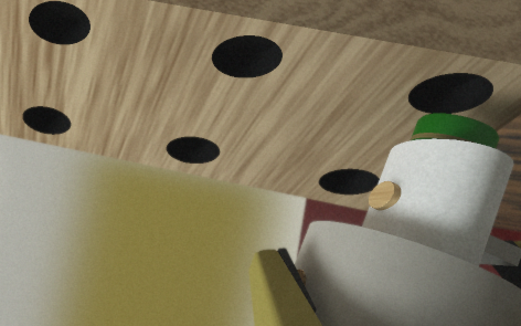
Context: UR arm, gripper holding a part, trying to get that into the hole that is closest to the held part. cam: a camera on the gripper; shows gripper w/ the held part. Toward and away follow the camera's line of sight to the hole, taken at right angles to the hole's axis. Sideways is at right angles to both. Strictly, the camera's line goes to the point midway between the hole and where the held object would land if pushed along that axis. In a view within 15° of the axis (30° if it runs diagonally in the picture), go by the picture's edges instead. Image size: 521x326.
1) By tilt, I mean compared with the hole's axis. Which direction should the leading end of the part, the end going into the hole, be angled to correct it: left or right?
left

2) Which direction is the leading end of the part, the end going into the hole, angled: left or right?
right

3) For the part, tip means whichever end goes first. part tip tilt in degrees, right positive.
23

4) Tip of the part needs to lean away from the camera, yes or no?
Yes

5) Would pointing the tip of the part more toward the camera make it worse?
Yes
